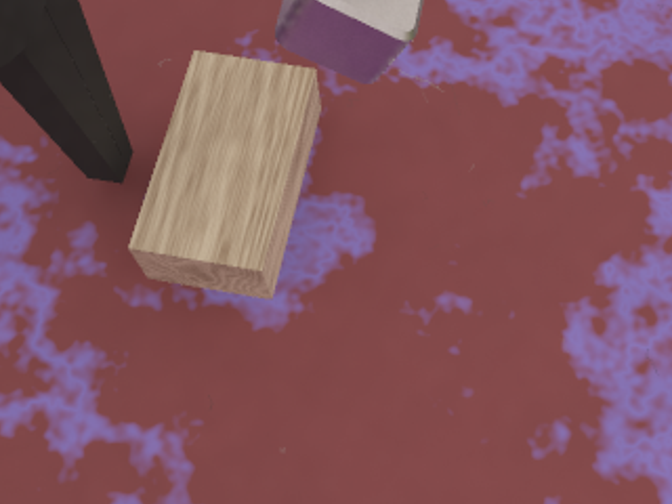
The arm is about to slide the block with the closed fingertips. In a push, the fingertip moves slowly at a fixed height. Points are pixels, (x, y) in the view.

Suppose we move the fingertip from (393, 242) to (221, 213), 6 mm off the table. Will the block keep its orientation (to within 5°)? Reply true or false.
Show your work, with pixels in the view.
In the view, it goes mostly left.
The center of mass is at (232, 173). Projected to the push's height, it's at (235, 182).
The push's line passes below the center of mass.
Pushing left, below the center of mass, turns it clockwise.
Answer: false
